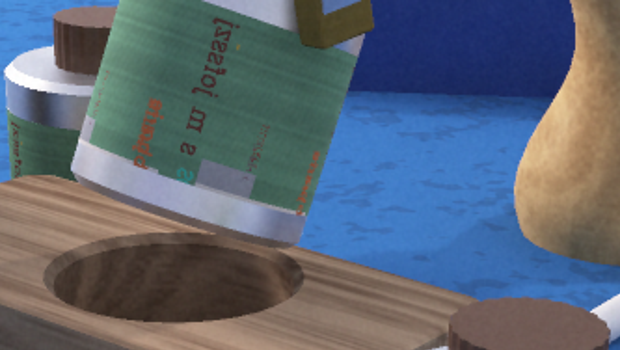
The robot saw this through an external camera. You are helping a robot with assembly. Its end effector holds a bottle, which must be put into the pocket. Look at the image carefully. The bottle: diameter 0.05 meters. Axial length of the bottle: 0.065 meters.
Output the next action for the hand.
Tilt the bottle's back end 18° to the left and 13° toward the viewer, pivoting on its bottom. Move the bottle 2 mm to the left and 2 mm toward the viewer. Then push it straight in.
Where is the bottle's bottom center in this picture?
(183, 214)
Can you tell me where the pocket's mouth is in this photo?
(175, 274)
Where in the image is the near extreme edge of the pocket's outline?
(175, 319)
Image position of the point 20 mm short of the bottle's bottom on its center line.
(211, 122)
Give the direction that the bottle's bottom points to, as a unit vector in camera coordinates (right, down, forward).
[-0.32, 0.93, 0.16]
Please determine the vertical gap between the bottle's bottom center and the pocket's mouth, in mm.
13 mm
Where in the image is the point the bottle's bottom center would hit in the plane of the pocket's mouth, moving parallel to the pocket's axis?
(184, 271)
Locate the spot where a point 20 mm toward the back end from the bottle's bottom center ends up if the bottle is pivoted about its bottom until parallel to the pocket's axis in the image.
(182, 121)
